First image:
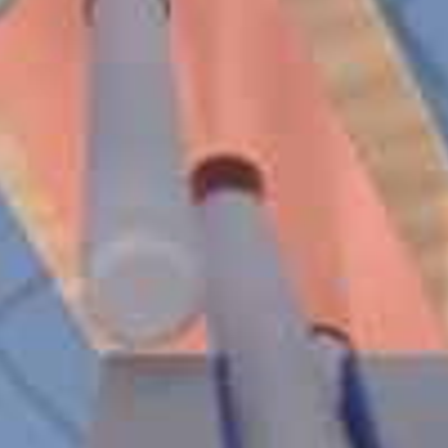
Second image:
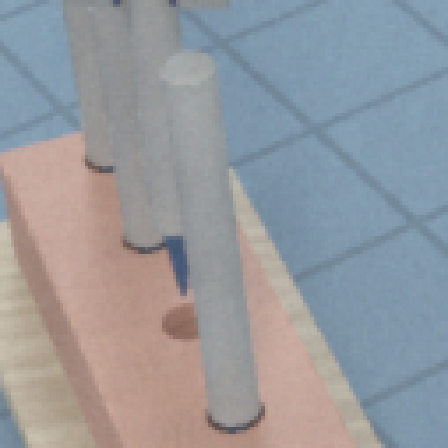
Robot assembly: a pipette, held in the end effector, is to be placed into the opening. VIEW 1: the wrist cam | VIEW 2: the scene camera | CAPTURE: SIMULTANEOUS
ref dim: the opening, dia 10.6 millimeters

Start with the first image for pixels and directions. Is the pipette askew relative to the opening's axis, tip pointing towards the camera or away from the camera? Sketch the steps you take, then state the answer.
Tip at (219, 186)
50 mm back along its center line: (260, 344)
If it were straight, that would be at (259, 393)
The difference has a component of 46.7 px towards the camera
At about 9.59 px/mm, that's 46.7 / 9.59 = 4.9 mm
Its rear end leans asin(4.9 / 50) = 6° that way, so its tip points away from the camera
=> away
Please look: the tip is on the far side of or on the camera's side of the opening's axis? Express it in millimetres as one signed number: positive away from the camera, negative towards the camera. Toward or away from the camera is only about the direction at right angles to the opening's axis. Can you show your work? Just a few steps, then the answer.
The first image: tip at (219, 186), opening at (225, 192)
The second image: tip at (184, 295), opening at (190, 321)
Let g be the gap along the axis, d the offset away from the first image's camera, and s the offset to the right in the first image
s ≈ -0.7 mm
In the first image it looks -0.8 mm out along the axis: 0.39 g + 0.92 d = -0.8
In the second image it looks 5.0 mm out along the axis: 0.76 g - 0.64 d - 0.05 s = 5.0
Solving: g = 4.3 mm, d = -2.7 mm
=> -2.7
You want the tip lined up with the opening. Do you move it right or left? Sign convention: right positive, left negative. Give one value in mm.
0.7
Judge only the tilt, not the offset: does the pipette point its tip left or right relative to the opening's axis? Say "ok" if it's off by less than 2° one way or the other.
ok
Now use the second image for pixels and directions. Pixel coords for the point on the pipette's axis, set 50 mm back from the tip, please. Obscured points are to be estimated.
(158, 64)
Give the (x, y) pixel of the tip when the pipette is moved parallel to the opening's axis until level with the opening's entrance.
(186, 312)
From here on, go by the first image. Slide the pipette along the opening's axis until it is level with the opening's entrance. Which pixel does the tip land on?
(216, 174)
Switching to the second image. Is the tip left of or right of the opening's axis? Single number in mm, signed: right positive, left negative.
-0.5
